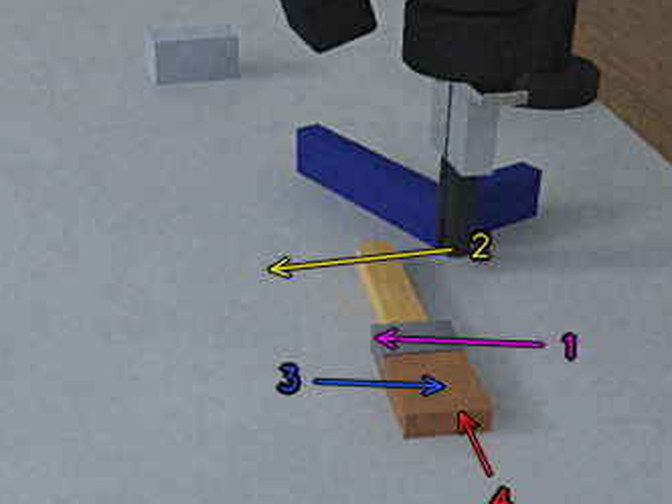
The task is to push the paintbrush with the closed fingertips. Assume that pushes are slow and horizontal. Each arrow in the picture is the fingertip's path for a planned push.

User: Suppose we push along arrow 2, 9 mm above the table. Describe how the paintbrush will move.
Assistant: It slides, and turns counterclockwise by about 40° (seen from above).
